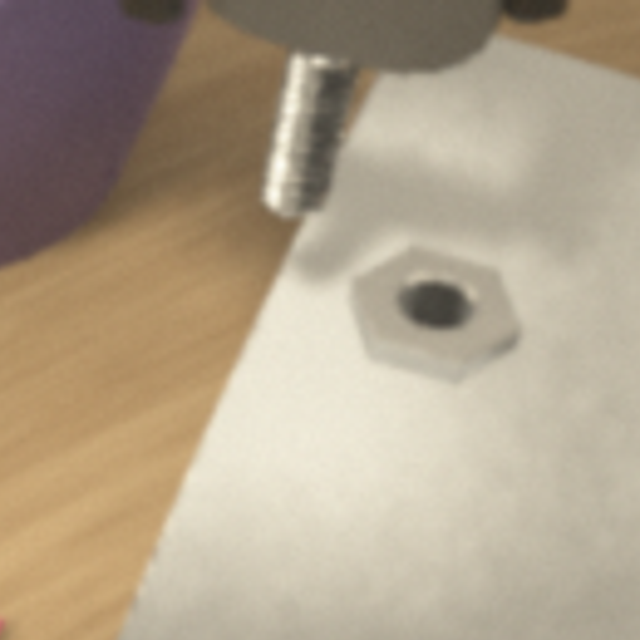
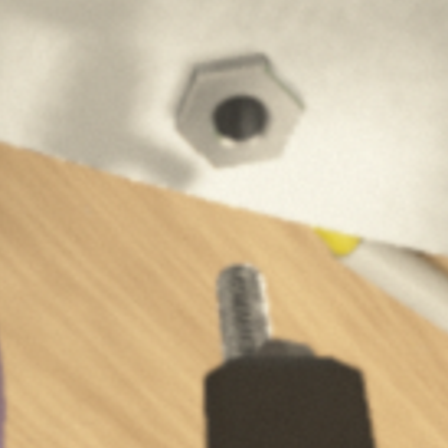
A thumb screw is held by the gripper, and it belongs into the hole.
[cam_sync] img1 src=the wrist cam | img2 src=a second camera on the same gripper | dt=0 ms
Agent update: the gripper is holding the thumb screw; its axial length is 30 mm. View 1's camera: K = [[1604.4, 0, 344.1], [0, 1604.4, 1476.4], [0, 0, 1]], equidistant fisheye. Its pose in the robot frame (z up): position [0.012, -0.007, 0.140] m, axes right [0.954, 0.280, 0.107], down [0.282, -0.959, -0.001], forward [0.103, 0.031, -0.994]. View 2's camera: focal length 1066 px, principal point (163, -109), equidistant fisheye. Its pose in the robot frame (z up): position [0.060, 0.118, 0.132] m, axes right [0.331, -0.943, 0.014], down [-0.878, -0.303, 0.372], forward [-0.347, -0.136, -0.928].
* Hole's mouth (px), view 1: (437, 301)
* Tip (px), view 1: (294, 197)
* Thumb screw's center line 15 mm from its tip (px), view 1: (325, 54)
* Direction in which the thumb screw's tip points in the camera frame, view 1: [-0.16, 0.00, 0.99]
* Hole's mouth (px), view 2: (240, 121)
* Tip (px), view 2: (239, 280)
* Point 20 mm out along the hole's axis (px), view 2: (256, 245)
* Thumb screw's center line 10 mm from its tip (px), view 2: (247, 345)
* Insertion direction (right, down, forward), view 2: [-0.01, -0.37, 0.93]
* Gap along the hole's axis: 11.4 mm
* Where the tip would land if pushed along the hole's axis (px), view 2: (231, 211)
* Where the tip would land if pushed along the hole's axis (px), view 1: (282, 291)

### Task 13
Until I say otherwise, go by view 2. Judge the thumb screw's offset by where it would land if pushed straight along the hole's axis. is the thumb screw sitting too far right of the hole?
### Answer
no

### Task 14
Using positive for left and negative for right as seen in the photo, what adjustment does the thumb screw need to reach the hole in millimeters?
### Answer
-2.1 mm

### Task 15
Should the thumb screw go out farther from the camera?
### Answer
No

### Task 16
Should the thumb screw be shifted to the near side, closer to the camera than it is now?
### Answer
Yes
